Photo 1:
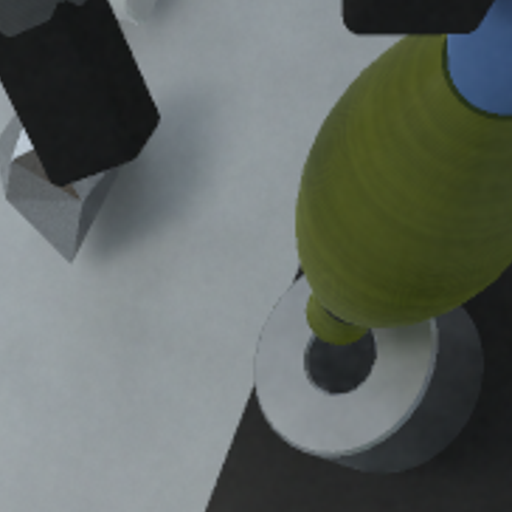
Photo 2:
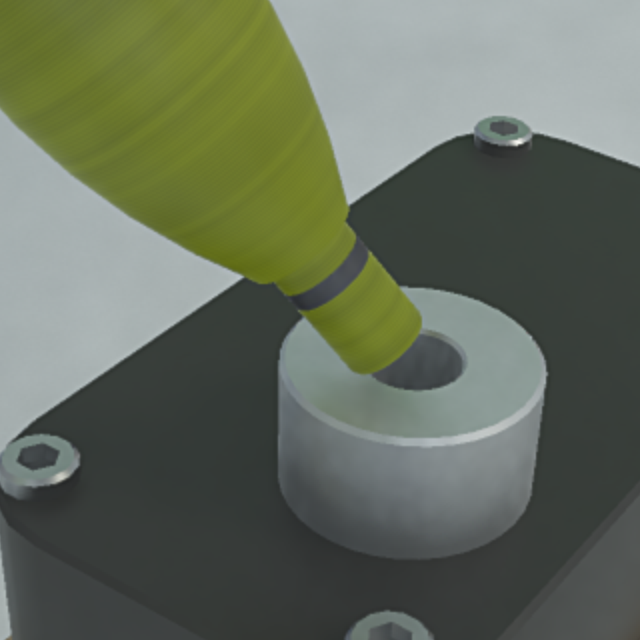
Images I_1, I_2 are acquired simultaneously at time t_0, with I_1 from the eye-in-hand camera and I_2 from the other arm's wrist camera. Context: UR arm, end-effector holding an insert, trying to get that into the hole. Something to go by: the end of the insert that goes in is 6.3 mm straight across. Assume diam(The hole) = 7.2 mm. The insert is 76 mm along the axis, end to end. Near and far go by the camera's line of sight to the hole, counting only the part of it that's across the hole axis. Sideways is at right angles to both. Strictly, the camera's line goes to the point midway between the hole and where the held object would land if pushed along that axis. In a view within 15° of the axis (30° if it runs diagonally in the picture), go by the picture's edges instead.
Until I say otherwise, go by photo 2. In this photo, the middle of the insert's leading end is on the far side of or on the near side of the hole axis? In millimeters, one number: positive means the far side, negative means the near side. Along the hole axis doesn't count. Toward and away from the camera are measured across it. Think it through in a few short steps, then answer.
Photo 2: tip at [387, 343], hole at [413, 358]
Photo 1: tip at [338, 313], hole at [339, 355]
Let g be the gap along the axis, d the offset away from photo 2's camera, and s the offset to the right in photo 2
s ≈ -1.9 mm
In photo 2 it looks 0.9 mm out along the axis: 0.81 g + 0.58 d + 0.01 s = 0.9
In photo 1 it looks 1.8 mm out along the axis: 0.51 g - 0.51 d + 0.69 s = 1.8
Solving: g = 3.2 mm, d = -2.9 mm
So: -2.9

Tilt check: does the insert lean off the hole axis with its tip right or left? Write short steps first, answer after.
Tip at [387, 343]
20 mm back along its center line: [202, 126]
If it were straight, that would be at [402, 82]
The difference has a component of 201.0 px left
At about 15.86 px/mm, that's 201.0 / 15.86 = 12.7 mm
Its rear end leans asin(12.7 / 20) = 39° that way, so its tip points right
So: right

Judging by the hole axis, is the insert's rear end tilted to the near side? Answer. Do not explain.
no
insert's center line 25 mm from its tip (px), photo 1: [405, 211]
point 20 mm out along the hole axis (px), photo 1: [230, 306]
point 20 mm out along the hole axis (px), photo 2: [431, 108]
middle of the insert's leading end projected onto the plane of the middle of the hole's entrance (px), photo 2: [385, 380]
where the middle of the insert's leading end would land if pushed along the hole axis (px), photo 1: [354, 321]
